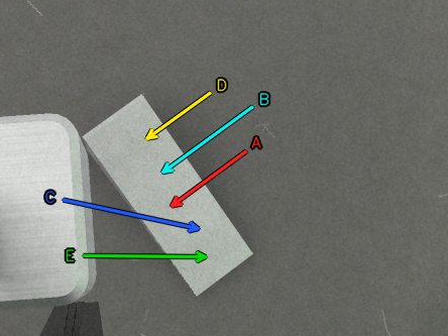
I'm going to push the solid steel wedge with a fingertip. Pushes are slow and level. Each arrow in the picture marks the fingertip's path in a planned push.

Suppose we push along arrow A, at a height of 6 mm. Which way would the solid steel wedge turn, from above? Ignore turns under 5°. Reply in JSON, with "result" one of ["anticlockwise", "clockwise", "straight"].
{"result": "clockwise"}
